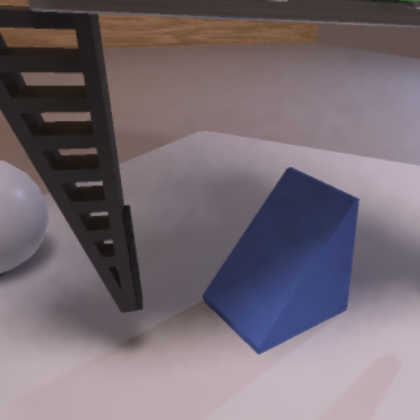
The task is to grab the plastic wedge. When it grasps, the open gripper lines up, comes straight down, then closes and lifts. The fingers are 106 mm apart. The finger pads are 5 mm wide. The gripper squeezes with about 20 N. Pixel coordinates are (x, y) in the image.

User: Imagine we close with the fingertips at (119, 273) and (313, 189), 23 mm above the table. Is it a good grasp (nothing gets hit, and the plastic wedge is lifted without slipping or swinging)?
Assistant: No
